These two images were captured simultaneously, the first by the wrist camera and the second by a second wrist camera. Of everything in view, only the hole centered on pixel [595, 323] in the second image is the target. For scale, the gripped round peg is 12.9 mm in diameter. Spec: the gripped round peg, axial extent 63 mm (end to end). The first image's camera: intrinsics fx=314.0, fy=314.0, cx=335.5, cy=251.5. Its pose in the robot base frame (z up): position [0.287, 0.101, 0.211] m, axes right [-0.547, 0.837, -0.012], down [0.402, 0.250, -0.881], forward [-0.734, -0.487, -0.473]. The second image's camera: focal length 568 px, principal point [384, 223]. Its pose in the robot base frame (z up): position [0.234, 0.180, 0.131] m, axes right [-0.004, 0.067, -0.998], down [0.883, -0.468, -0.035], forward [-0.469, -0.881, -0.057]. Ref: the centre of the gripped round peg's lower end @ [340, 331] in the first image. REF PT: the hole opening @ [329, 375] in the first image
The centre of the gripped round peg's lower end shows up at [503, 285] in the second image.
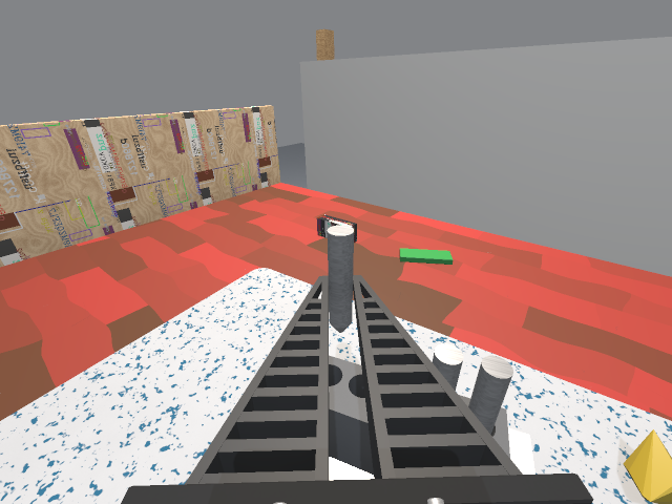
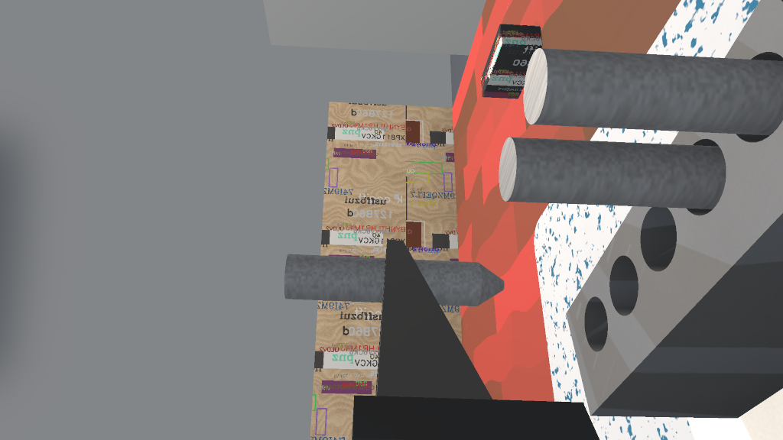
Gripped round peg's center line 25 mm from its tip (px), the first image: [340, 295]
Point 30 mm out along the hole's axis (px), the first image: [328, 336]
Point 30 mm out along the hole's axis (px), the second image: [492, 321]
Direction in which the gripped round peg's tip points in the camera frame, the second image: [1.00, 0.05, 0.05]
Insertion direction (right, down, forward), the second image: [1.00, 0.03, 0.06]
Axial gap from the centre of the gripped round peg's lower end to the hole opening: 26.4 mm
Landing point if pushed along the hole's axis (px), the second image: [591, 287]
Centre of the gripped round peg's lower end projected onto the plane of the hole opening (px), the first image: [340, 363]
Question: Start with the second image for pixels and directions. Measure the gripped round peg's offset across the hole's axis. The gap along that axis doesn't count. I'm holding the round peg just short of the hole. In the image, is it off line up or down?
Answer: up
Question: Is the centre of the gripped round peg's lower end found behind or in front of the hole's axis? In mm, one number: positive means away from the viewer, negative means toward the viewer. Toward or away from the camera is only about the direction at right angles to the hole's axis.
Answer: 2.5
